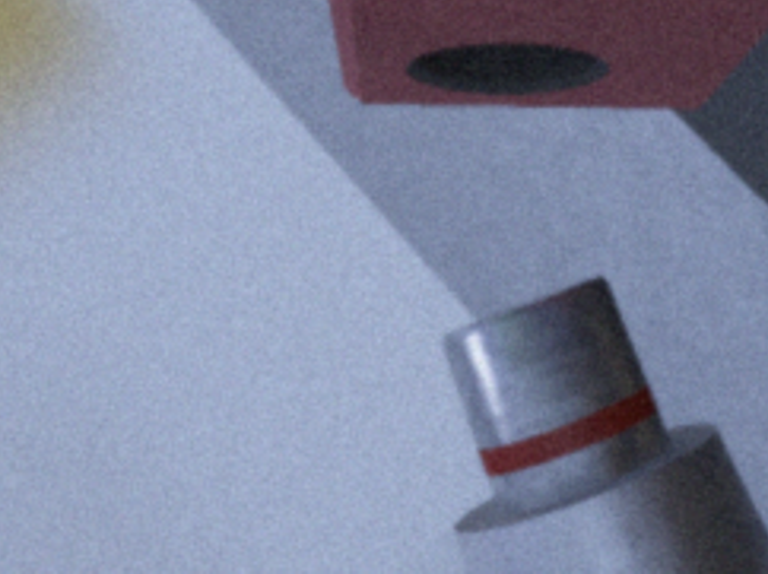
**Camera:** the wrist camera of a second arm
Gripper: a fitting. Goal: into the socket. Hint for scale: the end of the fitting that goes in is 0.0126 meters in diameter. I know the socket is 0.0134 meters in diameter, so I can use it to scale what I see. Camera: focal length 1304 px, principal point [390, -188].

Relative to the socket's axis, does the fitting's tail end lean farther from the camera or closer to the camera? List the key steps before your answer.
If it were straight, the fitting would be seen about 85° from end-on
It's seen about 91° from end-on
Its tail end leans 91 - 85 = 6° farther from the camera, so its tip points closer to the camera
=> Farther
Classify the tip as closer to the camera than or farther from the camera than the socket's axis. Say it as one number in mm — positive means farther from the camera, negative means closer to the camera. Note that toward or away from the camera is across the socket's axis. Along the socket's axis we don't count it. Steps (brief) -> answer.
Tip at [522, 305], socket at [506, 70]
Gap along the axis ≈ 15.6 mm
Pushed straight in, it lands at [517, 87]
Its miss has a component of 17.1 px farther from the camera
Scale that way ≈ 3.36 px/mm
Offset = 17.1 / 3.36 = 5.1 mm
=> 5.1
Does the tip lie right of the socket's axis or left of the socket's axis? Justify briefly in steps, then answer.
Tip at [522, 305], socket at [506, 70]
Gap along the axis ≈ 15.6 mm
Pushed straight in, it lands at [517, 87]
Its miss has a component of 10.0 px right
Scale that way ≈ 13.47 px/mm
Offset = 10.0 / 13.47 = 0.7 mm
=> Right
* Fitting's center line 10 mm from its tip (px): [576, 452]
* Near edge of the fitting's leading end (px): [525, 306]
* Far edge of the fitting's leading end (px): [518, 305]
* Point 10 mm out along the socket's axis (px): [509, 212]
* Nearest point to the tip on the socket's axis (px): [511, 298]
